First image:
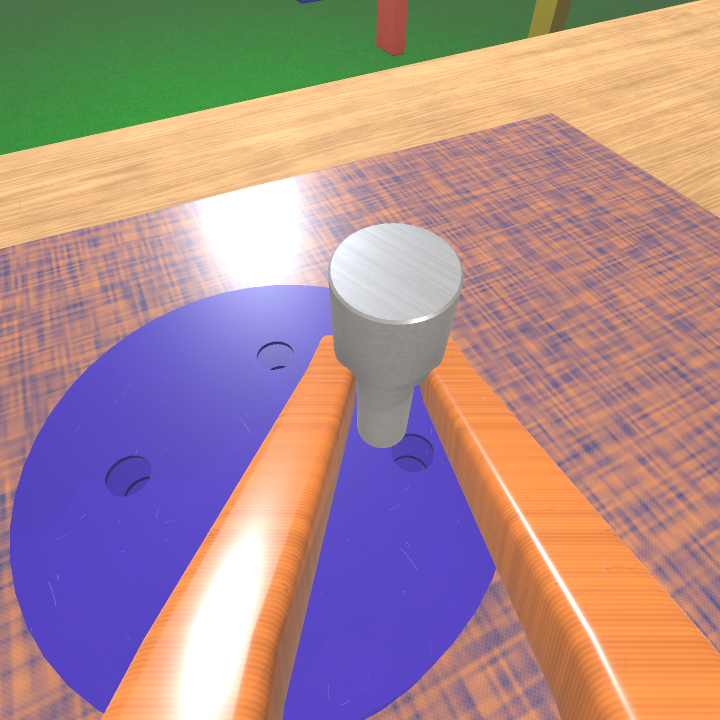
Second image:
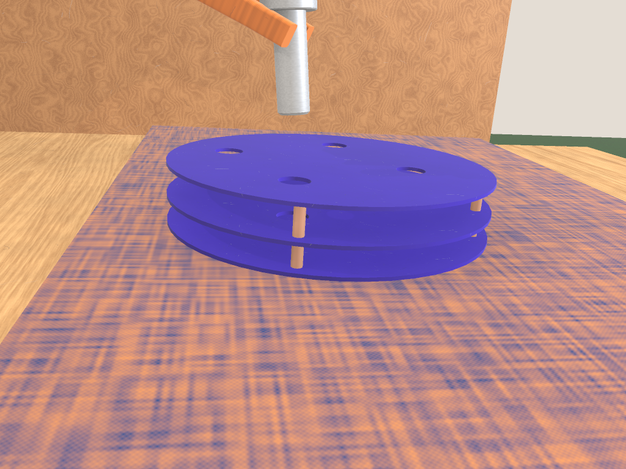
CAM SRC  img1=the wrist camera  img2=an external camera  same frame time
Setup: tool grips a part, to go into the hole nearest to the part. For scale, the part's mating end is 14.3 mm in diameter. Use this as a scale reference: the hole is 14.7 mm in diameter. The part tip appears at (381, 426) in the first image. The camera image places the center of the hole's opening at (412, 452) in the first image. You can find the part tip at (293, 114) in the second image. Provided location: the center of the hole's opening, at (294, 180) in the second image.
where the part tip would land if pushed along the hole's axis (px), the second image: (290, 173)

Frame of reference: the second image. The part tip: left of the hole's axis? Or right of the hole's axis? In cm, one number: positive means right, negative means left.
-0.2

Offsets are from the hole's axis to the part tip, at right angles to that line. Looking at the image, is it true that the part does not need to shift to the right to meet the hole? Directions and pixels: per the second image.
No
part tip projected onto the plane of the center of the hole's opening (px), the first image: (378, 468)

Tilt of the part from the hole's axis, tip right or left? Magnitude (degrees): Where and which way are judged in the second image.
right, 6°
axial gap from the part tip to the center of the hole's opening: 2.7 cm

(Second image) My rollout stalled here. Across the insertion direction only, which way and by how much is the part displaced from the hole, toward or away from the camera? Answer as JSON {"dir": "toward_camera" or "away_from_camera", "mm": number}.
{"dir": "away_from_camera", "mm": 13}

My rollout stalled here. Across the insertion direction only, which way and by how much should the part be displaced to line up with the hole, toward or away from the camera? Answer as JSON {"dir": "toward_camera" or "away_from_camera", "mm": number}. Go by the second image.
{"dir": "toward_camera", "mm": 13}
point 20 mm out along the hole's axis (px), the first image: (418, 421)
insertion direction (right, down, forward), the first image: [-0.01, 0.63, 0.78]
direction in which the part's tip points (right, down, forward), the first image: [0.00, 0.54, 0.84]
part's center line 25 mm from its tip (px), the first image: (385, 383)
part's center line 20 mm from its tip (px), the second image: (291, 67)

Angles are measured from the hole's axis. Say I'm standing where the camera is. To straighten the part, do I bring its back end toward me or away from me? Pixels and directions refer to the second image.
Toward
